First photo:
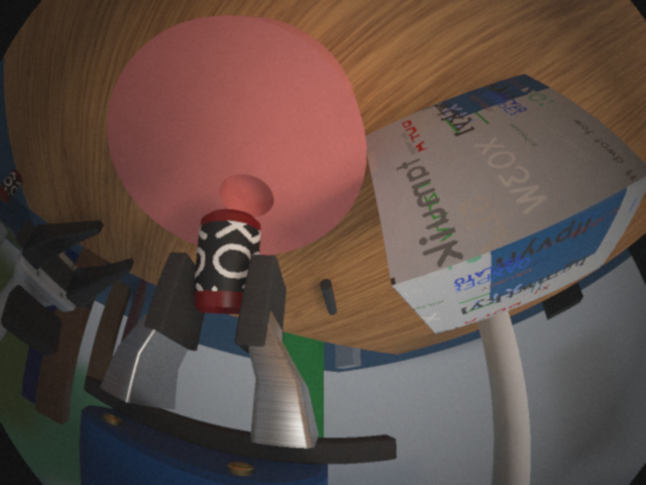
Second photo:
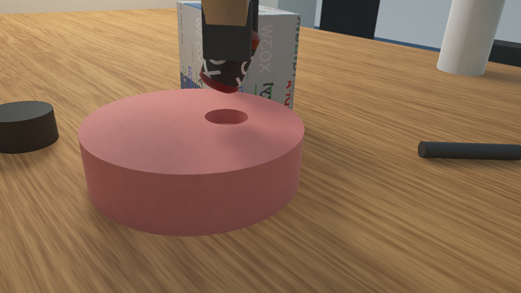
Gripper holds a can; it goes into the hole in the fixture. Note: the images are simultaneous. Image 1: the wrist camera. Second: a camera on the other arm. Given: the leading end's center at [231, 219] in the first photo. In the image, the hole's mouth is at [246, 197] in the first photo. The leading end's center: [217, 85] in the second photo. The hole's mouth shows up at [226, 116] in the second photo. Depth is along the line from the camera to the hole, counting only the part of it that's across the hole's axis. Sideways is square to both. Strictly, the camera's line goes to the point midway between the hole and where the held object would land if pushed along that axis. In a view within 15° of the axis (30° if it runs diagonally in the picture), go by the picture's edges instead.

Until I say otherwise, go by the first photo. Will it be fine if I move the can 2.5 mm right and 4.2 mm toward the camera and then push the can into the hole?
No. That move goes the wrong way. Tilt the can's back end 13° left and 18° toward the camera, pivoting on its leading end. Shift the can 2.5 mm right and 4.2 mm away from the camera. Then slide it straight in.
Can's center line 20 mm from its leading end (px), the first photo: [227, 276]
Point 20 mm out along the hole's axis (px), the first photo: [233, 234]
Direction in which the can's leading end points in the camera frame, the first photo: [-0.05, -0.96, 0.28]
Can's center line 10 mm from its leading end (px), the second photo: [224, 67]
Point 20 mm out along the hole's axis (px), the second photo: [226, 80]
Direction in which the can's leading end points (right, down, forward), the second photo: [-0.42, 0.82, 0.38]
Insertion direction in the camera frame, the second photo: [-0.05, 0.90, 0.44]
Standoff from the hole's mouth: 17.1 mm
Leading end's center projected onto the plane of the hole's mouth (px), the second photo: [217, 115]
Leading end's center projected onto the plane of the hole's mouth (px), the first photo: [243, 188]

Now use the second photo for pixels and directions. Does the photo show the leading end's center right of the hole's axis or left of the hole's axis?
Left

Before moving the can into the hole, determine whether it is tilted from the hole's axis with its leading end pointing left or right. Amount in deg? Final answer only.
22° left

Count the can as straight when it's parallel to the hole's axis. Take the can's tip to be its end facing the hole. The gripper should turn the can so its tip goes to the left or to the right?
So the tip goes to the right.
